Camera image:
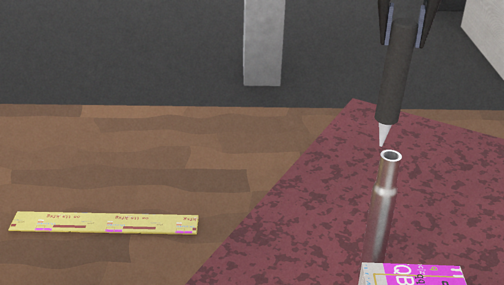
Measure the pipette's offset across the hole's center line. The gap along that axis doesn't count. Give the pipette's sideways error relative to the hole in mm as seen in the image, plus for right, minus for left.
-7.3 mm
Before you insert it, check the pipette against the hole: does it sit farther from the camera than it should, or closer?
Farther
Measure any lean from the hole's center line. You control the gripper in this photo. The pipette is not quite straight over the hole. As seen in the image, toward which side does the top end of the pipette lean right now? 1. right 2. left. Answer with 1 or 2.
1
